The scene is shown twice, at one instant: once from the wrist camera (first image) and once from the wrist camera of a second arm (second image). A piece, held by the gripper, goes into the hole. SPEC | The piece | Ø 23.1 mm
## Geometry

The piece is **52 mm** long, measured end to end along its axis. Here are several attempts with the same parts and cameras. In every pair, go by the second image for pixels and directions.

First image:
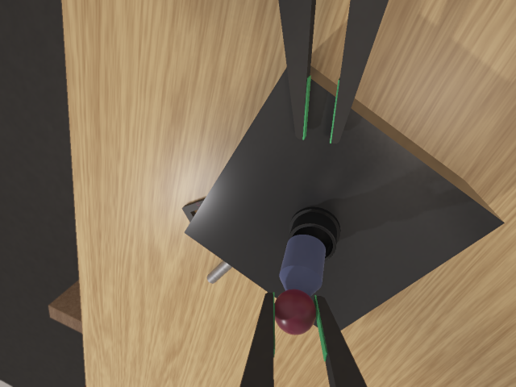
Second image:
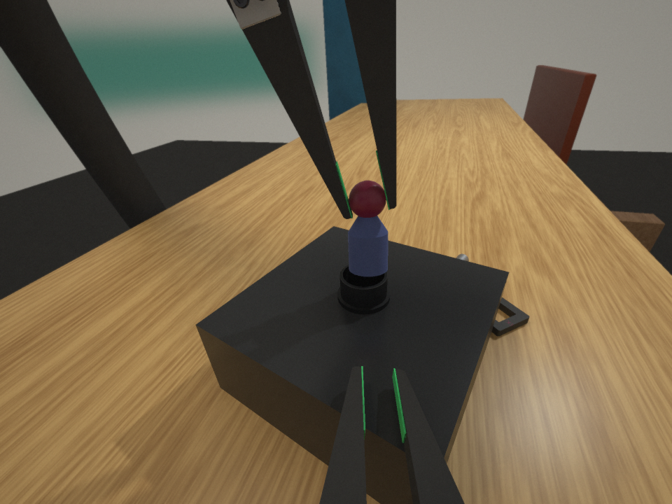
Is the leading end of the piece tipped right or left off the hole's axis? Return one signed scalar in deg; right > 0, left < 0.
1

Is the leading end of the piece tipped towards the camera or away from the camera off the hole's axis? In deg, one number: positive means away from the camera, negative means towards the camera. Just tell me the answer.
-11

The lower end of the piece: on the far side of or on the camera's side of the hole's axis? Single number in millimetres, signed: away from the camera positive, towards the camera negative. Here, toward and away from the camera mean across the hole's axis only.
1.7

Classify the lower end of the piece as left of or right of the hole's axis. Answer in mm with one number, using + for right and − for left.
2.8

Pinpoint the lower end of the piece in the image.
[368, 269]

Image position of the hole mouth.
[363, 274]

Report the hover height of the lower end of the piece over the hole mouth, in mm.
2.4 mm

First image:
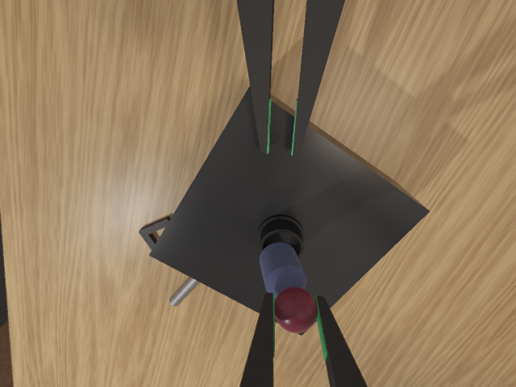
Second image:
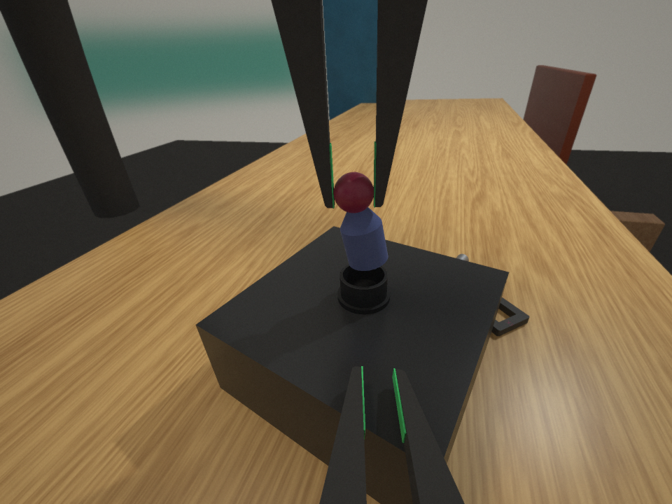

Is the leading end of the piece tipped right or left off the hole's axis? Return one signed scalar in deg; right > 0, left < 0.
10

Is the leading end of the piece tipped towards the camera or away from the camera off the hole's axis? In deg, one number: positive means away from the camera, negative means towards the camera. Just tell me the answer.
1

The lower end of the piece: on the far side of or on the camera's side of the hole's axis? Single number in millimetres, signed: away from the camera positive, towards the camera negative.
-0.1

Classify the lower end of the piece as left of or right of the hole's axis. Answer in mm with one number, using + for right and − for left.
2.8

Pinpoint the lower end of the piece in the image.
[368, 259]

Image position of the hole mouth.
[363, 274]

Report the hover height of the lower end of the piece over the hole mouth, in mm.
10.4 mm
